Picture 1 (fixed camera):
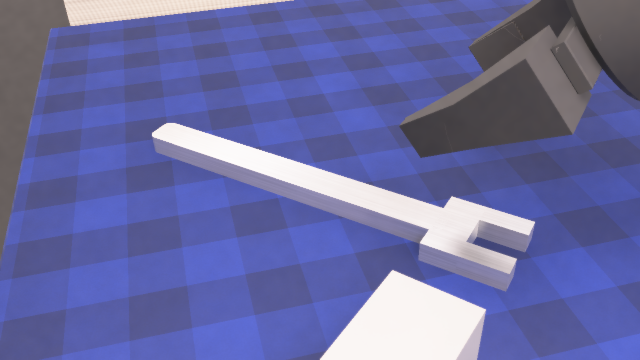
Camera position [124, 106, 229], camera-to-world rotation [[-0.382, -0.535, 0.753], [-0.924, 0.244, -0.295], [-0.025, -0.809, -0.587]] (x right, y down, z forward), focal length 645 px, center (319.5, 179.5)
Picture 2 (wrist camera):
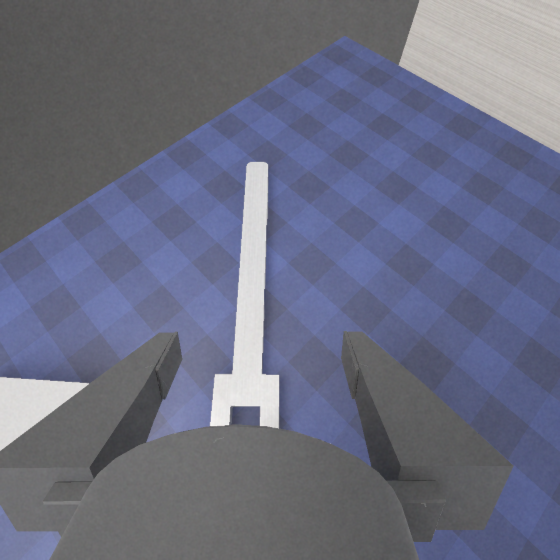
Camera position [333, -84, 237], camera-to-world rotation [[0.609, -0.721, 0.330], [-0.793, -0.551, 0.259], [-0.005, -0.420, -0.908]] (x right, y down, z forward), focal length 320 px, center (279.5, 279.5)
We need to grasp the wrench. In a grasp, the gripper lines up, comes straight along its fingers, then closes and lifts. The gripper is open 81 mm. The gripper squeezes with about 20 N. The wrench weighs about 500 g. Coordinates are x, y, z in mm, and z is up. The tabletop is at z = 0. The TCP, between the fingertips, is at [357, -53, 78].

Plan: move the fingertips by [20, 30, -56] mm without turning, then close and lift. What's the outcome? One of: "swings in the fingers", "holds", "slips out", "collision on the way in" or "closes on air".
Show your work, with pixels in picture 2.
Open fingertips: [192, 315] and [307, 314]
Their height above the table: 22 mm
Way in: clear.
Between the pads: nothing. They close 5 mm to the side of it.
Answer: closes on air

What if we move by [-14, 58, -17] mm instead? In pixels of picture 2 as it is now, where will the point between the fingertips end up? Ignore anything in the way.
[169, 310]

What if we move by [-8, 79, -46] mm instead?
[168, 300]

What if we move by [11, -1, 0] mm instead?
[275, 328]

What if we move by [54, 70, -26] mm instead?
[232, 230]

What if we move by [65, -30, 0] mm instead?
[379, 283]

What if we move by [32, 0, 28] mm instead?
[302, 276]

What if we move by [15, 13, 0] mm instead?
[260, 307]

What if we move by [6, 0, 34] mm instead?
[265, 313]
